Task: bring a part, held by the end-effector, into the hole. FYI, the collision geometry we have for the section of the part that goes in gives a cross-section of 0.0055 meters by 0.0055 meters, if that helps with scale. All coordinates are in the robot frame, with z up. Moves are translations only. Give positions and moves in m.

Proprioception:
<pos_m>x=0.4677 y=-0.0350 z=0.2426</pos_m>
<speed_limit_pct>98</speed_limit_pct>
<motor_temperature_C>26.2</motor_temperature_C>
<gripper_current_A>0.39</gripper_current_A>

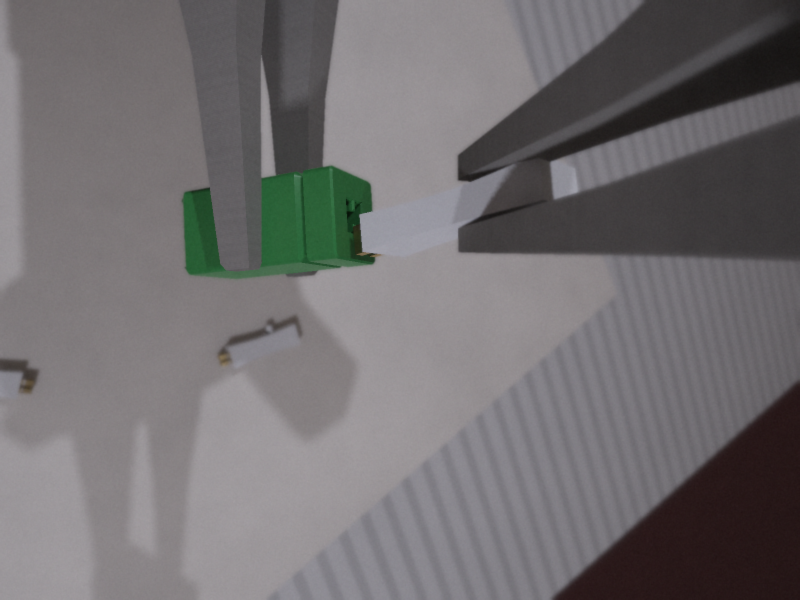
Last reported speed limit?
98%

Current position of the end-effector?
x=0.4677 y=-0.0350 z=0.2426

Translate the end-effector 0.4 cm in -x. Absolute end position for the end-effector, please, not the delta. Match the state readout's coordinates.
x=0.4637 y=-0.0350 z=0.2426
